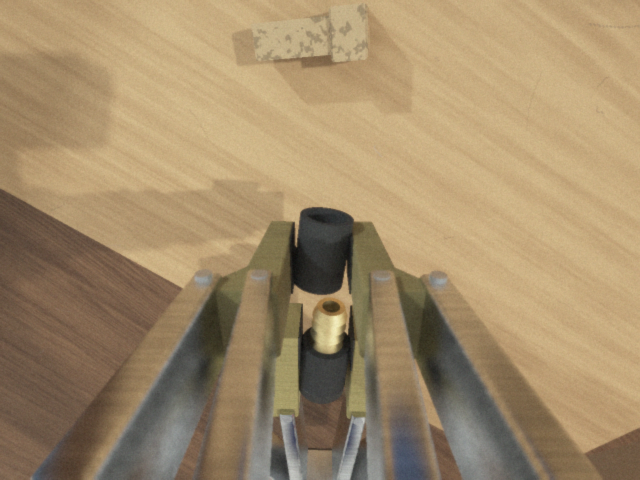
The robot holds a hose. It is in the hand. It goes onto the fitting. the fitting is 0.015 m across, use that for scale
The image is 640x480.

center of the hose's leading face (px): (317, 281)
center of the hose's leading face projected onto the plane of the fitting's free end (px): (315, 304)
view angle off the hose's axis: 60.3°
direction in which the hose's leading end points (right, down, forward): [-0.13, 0.91, 0.39]
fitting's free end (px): (331, 306)
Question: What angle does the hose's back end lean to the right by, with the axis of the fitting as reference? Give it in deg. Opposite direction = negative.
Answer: 1.8
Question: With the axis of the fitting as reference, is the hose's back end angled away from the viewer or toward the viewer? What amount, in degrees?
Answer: 6.7° away
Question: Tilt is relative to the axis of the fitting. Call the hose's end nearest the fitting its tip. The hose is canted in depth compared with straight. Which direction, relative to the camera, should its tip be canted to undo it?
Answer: Away from the camera
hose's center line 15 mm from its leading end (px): (322, 247)
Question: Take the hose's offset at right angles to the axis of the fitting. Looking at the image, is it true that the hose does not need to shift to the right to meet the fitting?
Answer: No
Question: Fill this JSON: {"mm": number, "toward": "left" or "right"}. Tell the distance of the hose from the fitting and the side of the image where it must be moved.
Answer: {"mm": 7, "toward": "right"}
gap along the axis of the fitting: 12 mm
